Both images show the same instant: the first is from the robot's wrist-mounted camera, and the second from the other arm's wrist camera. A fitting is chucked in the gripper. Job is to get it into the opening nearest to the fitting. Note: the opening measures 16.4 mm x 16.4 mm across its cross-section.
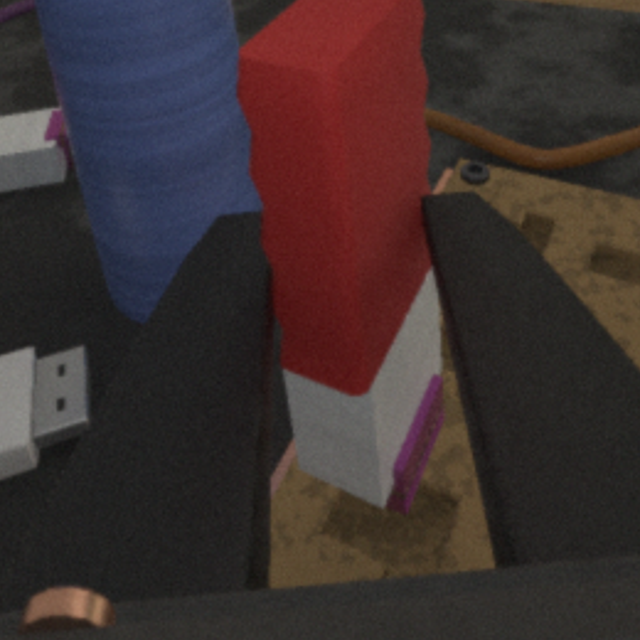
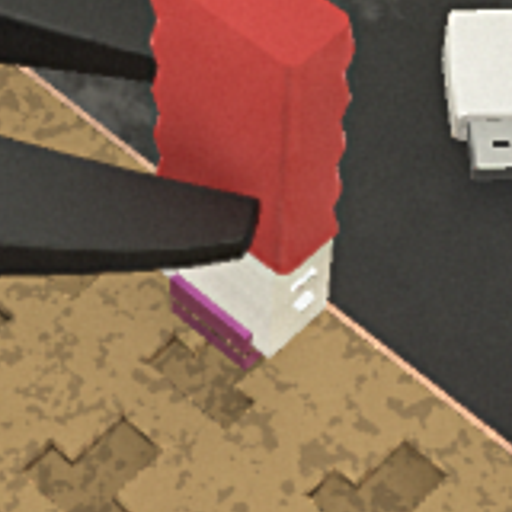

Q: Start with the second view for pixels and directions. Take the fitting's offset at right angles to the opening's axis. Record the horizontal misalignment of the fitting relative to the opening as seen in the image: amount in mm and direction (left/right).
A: 2 mm right
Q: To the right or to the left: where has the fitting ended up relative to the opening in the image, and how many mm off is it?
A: To the right, 2 mm
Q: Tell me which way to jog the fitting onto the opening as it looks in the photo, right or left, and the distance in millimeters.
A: Left, 2 millimeters
